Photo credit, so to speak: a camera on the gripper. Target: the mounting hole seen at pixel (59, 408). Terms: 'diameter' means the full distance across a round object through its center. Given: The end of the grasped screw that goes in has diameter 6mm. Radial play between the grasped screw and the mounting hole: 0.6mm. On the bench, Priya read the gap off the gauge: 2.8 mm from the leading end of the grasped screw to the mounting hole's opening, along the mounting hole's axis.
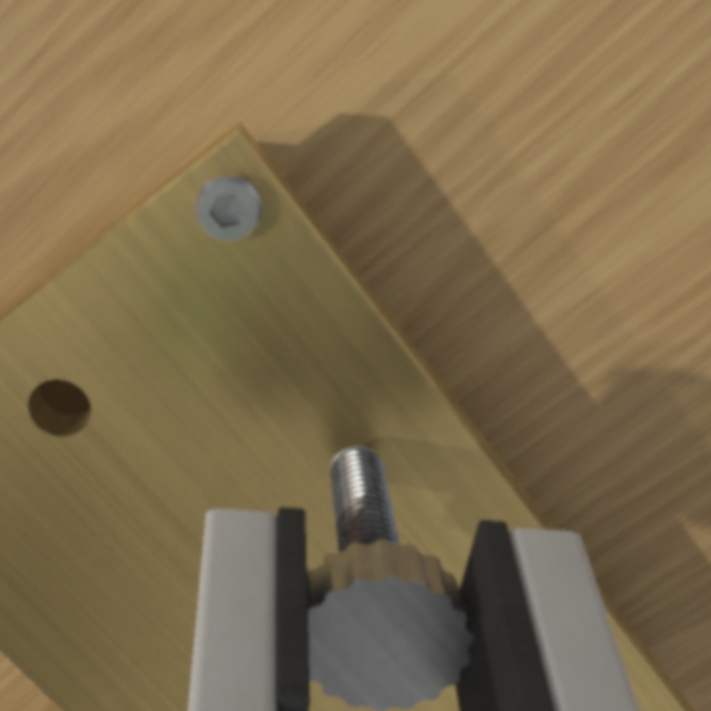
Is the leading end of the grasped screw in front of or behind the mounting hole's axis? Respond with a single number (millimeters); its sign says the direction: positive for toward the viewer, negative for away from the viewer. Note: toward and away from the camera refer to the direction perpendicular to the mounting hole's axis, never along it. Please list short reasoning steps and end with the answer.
Tip at (356, 468), mounting hole at (59, 408)
Gap along the axis ≈ 2.8 mm
Pushed straight in, it lands at (354, 455)
Its miss has a component of 7.2 px away from the viewer
Scale that way ≈ 7.86 px/mm
Offset = 7.2 / 7.86 = 0.9 mm
=> -0.9

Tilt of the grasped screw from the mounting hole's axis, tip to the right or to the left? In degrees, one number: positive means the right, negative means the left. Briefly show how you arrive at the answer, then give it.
Tip at (356, 468)
20 mm back along its center line: (375, 591)
If it were straight, that would be at (376, 584)
The difference has a component of 0.7 px to the right
At about 11.28 px/mm, that's 0.7 / 11.28 = 0.1 mm
Its rear end leans asin(0.1 / 20) = 0° that way
=> 0

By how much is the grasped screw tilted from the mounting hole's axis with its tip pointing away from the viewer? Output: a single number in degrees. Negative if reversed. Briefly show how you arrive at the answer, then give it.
Tip at (356, 468)
20 mm back along its center line: (375, 591)
If it were straight, that would be at (376, 584)
The difference has a component of 7.8 px away from the viewer
At about 9.37 px/mm, that's 7.8 / 9.37 = 0.8 mm
Its rear end leans asin(0.8 / 20) = 2° that way, so its tip points toward the viewer
=> -2

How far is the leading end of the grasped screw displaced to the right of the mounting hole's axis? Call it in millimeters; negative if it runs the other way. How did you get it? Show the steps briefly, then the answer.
Tip at (356, 468), mounting hole at (59, 408)
Gap along the axis ≈ 2.8 mm
Pushed straight in, it lands at (354, 455)
Its miss has a component of 298.3 px to the right
Scale that way ≈ 8.89 px/mm
Offset = 298.3 / 8.89 = 33.6 mm
=> 33.6

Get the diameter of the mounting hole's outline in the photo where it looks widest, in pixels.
64

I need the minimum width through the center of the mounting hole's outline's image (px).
56

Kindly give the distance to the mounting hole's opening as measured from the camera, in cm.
10.4 cm

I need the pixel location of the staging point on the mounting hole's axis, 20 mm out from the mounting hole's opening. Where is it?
(12, 507)

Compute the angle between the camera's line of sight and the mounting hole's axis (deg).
30

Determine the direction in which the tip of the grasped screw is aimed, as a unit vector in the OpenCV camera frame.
[0.07, -0.40, 0.91]

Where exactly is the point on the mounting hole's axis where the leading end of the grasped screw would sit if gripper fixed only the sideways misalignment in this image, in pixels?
(54, 419)
